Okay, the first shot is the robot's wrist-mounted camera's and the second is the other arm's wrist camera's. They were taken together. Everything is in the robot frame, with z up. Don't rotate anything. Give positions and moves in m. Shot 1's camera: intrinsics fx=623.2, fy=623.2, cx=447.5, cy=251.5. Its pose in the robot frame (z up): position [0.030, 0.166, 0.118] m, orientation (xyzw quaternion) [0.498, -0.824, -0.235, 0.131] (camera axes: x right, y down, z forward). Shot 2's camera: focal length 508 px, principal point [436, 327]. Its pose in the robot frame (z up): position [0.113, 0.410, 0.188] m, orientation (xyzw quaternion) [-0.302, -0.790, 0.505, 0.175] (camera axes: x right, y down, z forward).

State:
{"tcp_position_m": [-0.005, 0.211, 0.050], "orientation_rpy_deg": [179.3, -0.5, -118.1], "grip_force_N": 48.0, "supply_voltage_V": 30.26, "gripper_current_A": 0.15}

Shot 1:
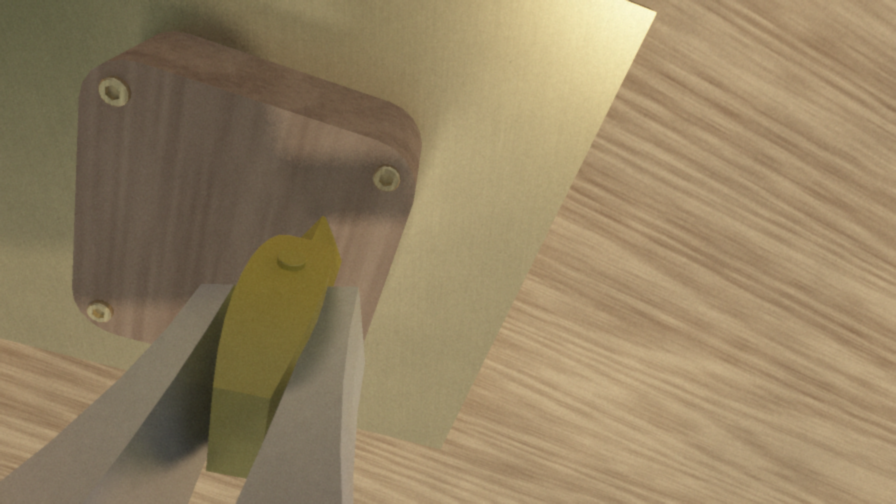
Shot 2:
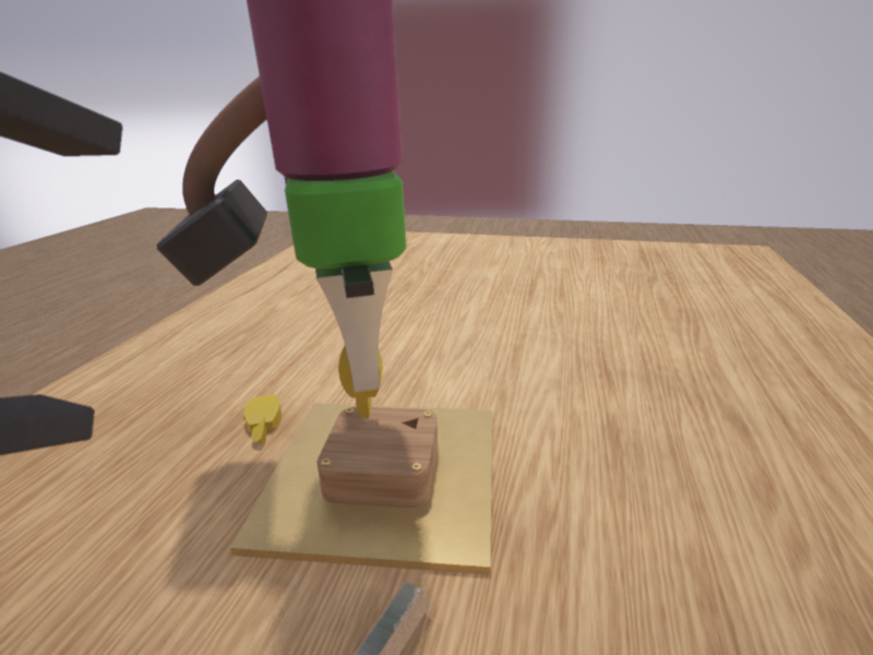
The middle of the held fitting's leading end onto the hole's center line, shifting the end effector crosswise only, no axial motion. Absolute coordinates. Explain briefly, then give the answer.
Now at [-0.005, 0.211, 0.050]
Move by [-0.016, 0.018, 0.000]
x: -0.005 - 0.016 = -0.021
y: 0.211 + 0.018 = 0.229
z: 0.050 + 0.000 = 0.050
Final answer: [-0.021, 0.229, 0.050]
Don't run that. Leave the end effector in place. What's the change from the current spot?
[0.000, 0.000, 0.000]
